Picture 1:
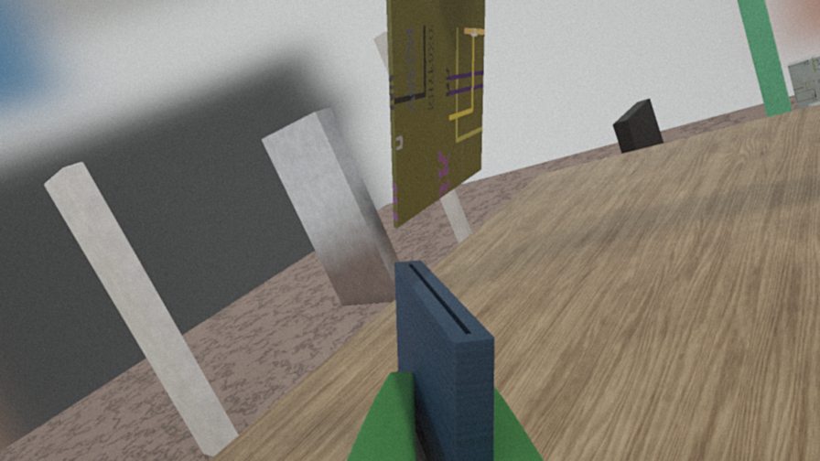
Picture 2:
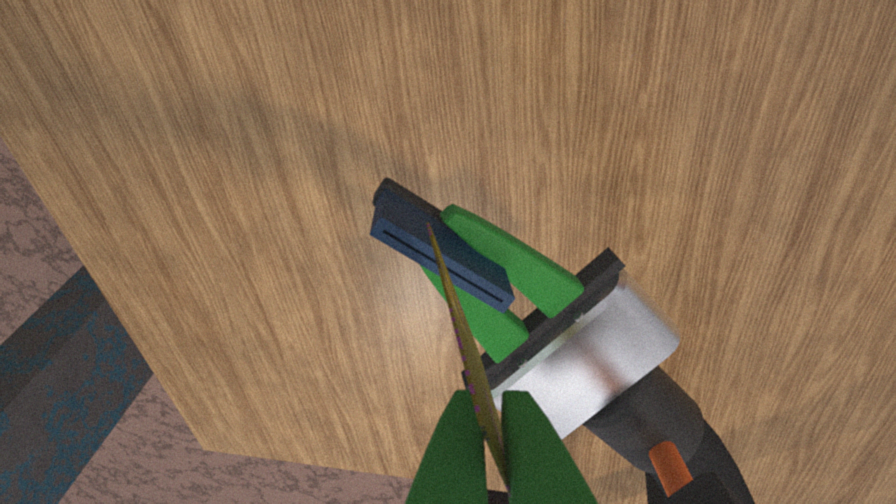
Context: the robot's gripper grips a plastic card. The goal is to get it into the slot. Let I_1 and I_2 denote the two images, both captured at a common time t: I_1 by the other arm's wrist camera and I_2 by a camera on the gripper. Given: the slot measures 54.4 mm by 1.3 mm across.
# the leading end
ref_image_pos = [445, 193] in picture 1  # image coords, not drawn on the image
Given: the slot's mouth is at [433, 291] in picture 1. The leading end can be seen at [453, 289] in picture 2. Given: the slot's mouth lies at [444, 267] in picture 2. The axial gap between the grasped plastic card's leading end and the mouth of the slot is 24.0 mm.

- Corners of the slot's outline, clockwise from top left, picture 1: [408, 265], [412, 264], [470, 331], [464, 332]
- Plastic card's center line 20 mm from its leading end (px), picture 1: [445, 108]
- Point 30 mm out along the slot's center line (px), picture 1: [431, 169]
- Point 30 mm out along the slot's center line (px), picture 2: [449, 305]
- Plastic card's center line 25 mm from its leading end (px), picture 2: [466, 333]
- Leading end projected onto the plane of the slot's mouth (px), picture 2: [449, 260]
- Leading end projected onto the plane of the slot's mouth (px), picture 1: [446, 290]

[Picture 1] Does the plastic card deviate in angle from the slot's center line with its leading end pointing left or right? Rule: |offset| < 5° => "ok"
ok

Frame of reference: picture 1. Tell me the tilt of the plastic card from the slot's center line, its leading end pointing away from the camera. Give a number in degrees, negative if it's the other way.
8

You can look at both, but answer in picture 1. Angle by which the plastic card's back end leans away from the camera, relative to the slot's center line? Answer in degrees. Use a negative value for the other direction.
-8

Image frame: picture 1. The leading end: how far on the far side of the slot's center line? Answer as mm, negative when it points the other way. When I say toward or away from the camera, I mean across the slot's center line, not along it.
1.1

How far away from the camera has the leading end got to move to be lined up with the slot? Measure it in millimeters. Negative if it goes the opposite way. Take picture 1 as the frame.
-1.1

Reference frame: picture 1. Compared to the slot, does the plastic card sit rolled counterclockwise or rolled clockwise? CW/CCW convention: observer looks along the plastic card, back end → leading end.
Clockwise

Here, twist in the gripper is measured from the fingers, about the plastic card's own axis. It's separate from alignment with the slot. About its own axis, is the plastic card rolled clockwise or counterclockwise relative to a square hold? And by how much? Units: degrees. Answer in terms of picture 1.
18° counterclockwise
